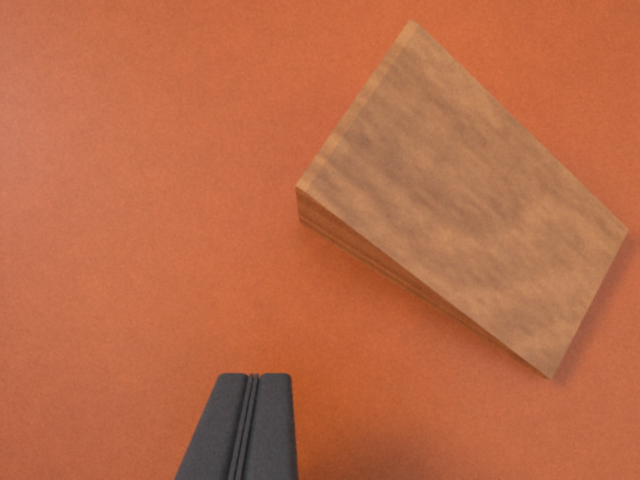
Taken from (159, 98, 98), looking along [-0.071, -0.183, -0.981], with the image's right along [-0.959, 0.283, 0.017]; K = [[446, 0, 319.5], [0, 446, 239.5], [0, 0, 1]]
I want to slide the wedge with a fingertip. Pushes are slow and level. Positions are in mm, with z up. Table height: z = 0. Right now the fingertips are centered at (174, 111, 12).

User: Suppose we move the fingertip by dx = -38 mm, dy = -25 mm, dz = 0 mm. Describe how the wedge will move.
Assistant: It slides along with almost no turn.
